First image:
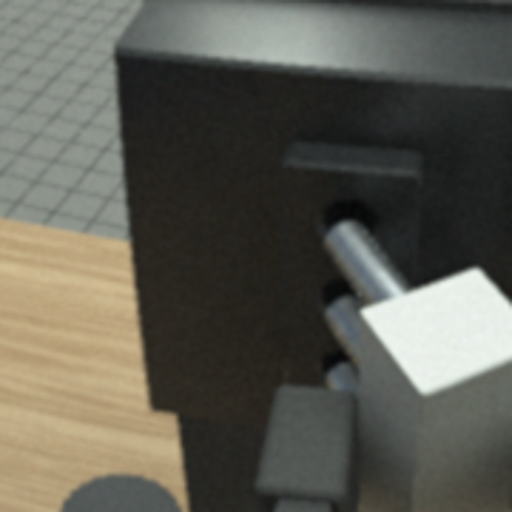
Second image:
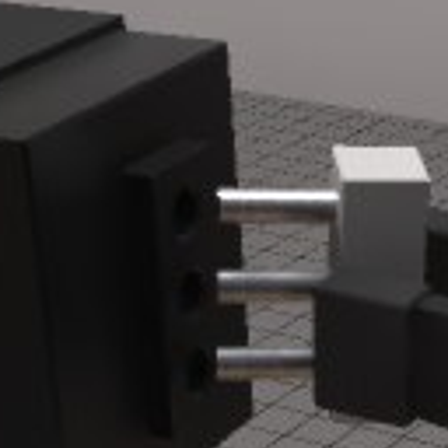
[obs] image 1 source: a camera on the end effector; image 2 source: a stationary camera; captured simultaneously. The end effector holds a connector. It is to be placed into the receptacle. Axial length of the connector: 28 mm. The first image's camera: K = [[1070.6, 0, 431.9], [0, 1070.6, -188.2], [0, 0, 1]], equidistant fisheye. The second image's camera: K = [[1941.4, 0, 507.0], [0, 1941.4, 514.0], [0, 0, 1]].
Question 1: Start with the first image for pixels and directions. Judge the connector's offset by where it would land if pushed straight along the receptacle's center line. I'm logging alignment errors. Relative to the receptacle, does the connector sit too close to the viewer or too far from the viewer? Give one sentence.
It sits too close to the viewer.

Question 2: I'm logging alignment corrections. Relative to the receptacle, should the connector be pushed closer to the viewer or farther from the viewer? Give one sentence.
It should be pushed farther from the viewer.

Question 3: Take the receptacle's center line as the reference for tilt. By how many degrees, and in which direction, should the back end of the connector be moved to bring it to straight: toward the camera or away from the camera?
2°, toward the camera

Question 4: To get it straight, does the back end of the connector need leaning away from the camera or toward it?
Toward the camera

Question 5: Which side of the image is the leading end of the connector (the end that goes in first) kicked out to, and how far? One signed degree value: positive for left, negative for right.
33°

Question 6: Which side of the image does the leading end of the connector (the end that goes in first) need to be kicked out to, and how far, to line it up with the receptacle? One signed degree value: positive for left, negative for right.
-33°

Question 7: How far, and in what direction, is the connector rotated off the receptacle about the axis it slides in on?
2 degrees counterclockwise

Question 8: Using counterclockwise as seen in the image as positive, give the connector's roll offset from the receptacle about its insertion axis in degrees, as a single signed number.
2
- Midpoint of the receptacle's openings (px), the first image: (347, 302)
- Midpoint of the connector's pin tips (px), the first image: (343, 311)
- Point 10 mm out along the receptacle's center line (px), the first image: (338, 356)
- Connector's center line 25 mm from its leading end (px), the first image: (454, 461)
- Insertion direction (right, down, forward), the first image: [0.04, -0.24, 0.97]
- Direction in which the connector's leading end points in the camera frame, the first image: [-0.50, -0.31, 0.81]
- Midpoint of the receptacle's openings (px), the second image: (194, 293)
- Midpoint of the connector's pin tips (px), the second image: (217, 285)
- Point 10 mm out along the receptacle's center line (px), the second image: (256, 303)
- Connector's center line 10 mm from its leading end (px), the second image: (289, 286)
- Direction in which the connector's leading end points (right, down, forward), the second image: [-0.98, 0.02, -0.20]
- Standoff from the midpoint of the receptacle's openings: 4 mm
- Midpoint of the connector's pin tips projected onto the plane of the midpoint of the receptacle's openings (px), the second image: (192, 281)
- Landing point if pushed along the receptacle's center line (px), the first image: (347, 291)

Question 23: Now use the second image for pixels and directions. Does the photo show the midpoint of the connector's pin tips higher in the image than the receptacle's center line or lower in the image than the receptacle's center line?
Higher

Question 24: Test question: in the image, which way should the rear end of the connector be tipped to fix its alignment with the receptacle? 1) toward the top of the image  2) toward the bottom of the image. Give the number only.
2

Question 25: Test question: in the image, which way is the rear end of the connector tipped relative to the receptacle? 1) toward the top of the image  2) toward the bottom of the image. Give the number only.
1
